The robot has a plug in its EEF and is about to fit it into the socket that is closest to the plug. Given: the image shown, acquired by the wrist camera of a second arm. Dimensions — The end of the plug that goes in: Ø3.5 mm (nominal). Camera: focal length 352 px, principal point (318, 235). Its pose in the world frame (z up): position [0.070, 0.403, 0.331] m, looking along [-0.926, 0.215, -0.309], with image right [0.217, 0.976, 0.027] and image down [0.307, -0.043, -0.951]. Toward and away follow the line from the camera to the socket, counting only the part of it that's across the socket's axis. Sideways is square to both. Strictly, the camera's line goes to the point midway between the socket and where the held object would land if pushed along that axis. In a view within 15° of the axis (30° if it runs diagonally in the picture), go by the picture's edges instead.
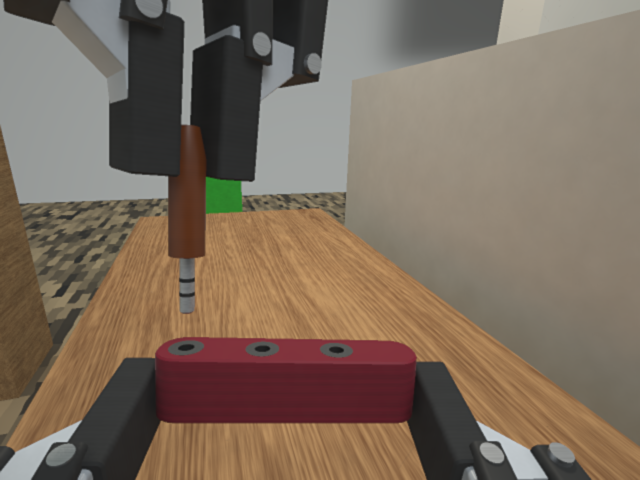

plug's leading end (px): (187, 312)
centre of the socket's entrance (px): (186, 347)
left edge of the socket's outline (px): (177, 348)
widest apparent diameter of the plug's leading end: 11 px
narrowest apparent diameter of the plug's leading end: 3 px
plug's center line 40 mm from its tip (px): (187, 143)
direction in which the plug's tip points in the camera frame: [-0.05, 0.99, 0.12]
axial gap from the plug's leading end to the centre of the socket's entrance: 12.0 mm
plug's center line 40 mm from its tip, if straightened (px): (187, 143)
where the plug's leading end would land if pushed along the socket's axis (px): (186, 359)
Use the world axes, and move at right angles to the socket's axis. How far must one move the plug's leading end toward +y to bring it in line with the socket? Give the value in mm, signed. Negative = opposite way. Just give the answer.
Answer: -1.1
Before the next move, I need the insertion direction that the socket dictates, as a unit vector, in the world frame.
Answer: [0.18, -0.06, -0.98]
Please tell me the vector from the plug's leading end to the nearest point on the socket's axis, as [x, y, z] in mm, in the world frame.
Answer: [-6.7, -1.1, -1.2]
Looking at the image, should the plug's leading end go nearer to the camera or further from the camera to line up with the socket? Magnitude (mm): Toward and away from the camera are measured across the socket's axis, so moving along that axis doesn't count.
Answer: further, 6.9 mm
